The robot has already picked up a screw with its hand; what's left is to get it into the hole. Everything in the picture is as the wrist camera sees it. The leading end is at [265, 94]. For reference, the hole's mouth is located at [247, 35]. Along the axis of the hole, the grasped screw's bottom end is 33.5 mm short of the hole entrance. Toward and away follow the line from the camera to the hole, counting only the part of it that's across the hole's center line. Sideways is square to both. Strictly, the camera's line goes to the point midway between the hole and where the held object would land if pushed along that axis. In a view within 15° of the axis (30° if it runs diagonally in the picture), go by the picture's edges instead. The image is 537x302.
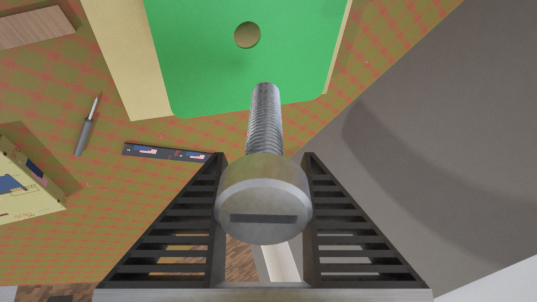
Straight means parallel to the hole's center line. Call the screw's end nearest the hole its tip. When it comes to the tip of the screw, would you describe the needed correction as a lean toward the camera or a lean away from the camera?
Toward
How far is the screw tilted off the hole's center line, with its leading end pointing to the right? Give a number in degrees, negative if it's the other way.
11
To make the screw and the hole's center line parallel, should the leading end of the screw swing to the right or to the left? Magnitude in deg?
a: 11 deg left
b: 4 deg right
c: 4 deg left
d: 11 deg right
a
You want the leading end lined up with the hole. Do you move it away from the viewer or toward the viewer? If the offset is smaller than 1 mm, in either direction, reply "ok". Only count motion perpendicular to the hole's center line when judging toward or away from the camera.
Toward
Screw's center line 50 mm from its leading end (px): [264, 144]
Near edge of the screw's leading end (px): [260, 82]
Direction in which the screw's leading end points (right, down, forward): [0.00, -0.59, 0.80]
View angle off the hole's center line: 29 deg
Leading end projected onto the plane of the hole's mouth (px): [250, 62]
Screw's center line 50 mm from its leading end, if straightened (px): [297, 159]
